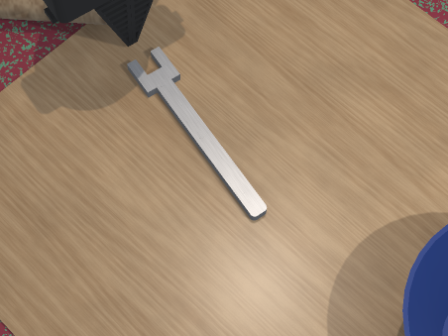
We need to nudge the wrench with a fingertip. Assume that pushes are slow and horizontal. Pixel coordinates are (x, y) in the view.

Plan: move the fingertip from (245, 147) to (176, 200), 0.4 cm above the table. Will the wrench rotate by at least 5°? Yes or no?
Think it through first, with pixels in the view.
In the view, it goes mostly left.
The center of mass is at (194, 125).
The push's line passes below the center of mass.
Pushing left, below the center of mass, turns it clockwise.
Answer: Yes
